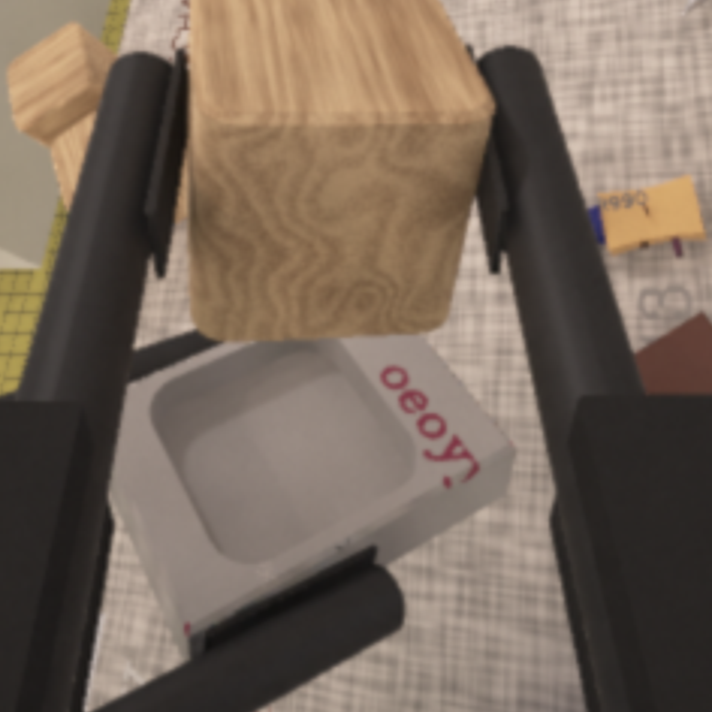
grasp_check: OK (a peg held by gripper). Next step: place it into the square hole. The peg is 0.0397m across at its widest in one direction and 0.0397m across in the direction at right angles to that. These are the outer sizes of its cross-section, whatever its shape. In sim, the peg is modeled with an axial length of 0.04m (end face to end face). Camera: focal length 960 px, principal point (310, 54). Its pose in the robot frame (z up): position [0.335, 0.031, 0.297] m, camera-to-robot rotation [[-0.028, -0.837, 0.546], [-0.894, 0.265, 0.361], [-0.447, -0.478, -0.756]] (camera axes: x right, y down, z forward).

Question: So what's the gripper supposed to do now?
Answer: Tilt the peg's tail end 4° left and 4° to the near side, pivoting on its leading end. Roll it 23° counterclockwise, as seen from its tail end. Move the peg 4.6 mm left and 6.5 mm to the far side. Then slide it straight in.
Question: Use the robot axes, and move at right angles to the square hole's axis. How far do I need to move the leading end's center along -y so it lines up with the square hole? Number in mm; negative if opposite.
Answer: -5.0
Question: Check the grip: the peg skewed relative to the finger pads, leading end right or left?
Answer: Left
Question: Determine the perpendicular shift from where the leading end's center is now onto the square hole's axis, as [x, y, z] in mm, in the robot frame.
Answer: [6.1, 5.0, -0.2]
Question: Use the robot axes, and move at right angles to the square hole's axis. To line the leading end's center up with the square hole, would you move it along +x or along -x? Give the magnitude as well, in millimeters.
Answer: +x, 6.1 mm
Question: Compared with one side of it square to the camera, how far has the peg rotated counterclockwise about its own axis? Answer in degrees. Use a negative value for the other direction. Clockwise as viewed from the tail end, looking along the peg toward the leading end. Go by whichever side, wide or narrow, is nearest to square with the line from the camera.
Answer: 12
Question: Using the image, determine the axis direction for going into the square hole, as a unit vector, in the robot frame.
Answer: [-0.39, 0.44, -0.81]
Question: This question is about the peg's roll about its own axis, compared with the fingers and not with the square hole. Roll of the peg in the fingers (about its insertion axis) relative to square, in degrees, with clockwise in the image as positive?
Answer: -8°
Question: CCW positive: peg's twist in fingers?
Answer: +8°
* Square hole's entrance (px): (281, 430)
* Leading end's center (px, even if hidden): (309, 251)
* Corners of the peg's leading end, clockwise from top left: (191, 182), (395, 178), (447, 332), (199, 343)
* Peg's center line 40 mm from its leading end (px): (332, 40)
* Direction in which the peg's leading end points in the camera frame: [-0.08, 0.86, 0.51]
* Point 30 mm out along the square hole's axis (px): (281, 331)
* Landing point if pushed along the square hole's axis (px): (303, 459)
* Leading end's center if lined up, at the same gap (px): (282, 222)
